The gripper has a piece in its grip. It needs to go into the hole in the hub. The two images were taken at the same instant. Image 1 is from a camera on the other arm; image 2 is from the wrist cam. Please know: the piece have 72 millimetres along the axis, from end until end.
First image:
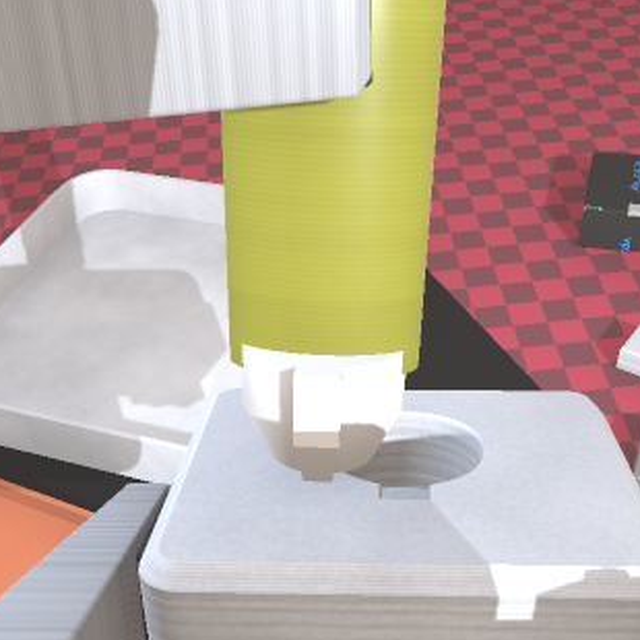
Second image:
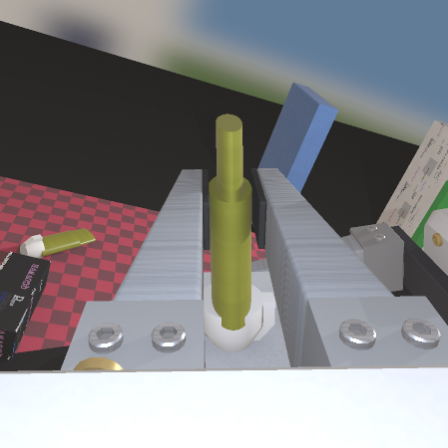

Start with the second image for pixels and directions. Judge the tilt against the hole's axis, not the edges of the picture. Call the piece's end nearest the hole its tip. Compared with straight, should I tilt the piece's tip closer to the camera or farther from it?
Farther from the camera.
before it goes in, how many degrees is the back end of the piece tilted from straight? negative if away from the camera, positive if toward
-2°
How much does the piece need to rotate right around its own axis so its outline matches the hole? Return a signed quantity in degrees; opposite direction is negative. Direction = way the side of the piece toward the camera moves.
0
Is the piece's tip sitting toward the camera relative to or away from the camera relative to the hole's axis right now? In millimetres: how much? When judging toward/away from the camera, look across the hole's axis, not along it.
11 mm toward
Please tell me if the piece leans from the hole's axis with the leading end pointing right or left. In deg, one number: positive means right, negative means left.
+1
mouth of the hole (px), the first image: [404, 445]
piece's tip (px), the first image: [322, 449]
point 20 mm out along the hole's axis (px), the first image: [408, 299]
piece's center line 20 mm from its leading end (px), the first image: [325, 299]
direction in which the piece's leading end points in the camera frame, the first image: [-0.03, 0.86, 0.51]
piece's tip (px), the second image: [231, 337]
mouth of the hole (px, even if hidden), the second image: [222, 317]
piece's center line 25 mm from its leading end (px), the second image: [230, 271]
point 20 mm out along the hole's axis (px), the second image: [222, 268]
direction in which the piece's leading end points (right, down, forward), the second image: [0.03, 0.94, 0.34]
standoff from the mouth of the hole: 1 mm
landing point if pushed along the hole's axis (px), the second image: [231, 339]
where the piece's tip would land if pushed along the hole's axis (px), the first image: [322, 454]
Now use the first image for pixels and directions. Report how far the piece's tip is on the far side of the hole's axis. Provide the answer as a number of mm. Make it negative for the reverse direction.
-2
